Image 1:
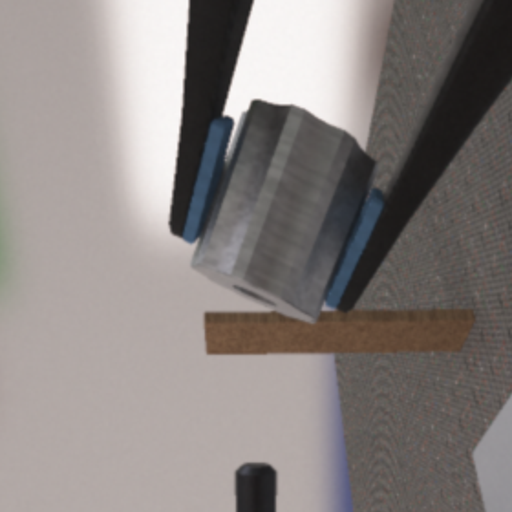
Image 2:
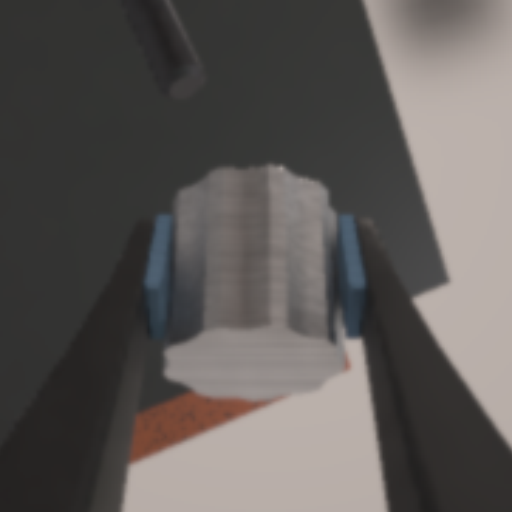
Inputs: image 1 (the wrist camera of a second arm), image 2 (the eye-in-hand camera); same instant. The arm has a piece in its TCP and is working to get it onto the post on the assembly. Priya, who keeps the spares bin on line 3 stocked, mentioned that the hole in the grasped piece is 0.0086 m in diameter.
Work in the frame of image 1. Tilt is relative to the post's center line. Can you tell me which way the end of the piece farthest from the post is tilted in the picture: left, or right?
Right
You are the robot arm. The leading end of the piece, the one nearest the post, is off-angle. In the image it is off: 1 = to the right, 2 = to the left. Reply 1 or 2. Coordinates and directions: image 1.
2
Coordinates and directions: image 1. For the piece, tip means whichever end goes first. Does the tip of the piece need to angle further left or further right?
Further right
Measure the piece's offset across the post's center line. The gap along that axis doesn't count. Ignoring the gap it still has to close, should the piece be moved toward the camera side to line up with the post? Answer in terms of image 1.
No
